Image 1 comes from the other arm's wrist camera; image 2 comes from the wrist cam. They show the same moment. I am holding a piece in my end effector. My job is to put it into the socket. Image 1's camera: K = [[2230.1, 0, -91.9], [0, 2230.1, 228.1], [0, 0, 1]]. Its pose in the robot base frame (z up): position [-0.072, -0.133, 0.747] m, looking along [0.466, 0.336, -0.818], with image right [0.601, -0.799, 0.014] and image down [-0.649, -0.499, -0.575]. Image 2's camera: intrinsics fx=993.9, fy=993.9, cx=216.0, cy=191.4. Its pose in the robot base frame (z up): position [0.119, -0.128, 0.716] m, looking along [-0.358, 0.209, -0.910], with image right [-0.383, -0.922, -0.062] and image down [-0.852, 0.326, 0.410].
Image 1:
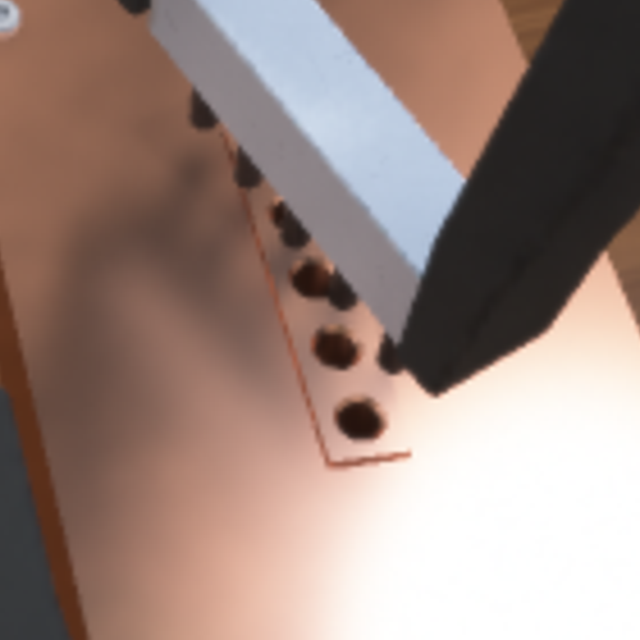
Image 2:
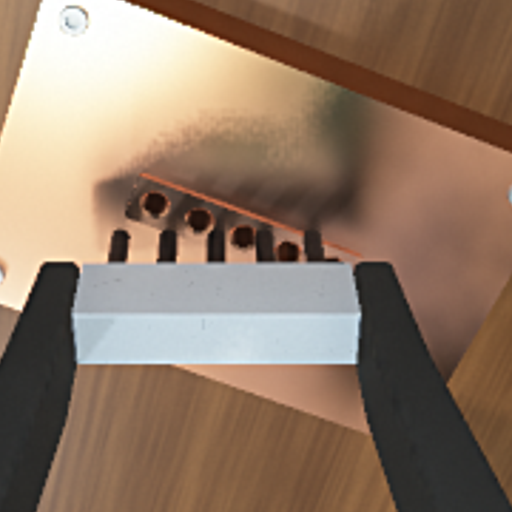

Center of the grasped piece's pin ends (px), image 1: [295, 234]
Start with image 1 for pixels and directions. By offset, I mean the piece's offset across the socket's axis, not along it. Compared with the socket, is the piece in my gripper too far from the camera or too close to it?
It's too far from the camera.
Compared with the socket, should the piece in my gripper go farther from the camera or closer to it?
It should go closer to the camera.
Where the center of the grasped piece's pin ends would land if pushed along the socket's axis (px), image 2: [216, 233]
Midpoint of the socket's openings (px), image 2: [243, 237]
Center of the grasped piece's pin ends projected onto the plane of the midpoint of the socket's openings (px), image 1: [293, 242]
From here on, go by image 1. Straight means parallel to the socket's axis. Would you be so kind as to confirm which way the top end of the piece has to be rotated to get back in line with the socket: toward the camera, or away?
Away
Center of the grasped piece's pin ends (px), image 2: [216, 236]
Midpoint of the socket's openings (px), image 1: [314, 278]
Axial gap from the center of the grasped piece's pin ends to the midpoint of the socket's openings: 1 mm
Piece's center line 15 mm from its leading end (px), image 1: [311, 157]
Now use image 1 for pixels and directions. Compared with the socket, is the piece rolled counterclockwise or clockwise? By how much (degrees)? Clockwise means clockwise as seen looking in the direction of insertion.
21° counterclockwise
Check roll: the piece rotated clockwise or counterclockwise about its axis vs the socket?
Counterclockwise
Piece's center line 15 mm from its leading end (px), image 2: [216, 290]
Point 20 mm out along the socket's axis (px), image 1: [350, 155]
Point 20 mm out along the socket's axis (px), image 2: [239, 298]
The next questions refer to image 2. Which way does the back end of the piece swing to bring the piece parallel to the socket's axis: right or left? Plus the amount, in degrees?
4° left
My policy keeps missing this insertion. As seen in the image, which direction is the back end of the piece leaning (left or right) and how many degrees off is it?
Right, 4 degrees
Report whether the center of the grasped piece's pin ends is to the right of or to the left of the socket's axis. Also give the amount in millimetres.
5 mm left
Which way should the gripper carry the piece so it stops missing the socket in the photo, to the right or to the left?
It should carry it to the right.
